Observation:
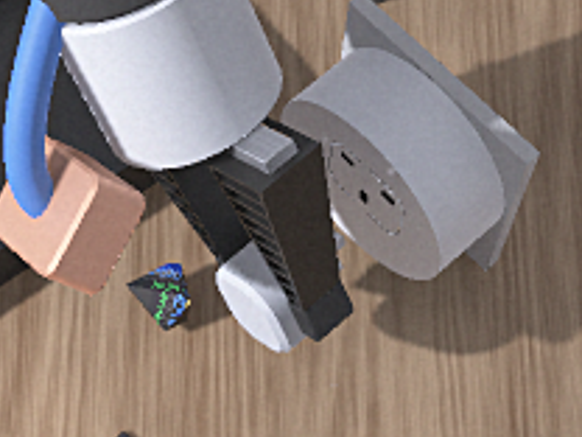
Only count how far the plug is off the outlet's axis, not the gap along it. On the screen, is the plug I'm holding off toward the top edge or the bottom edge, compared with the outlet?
bottom
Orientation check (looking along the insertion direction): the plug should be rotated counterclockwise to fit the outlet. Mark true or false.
False
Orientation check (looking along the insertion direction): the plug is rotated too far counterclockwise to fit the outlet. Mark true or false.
True
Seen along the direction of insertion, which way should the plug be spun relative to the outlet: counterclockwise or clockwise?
It should be spun clockwise.
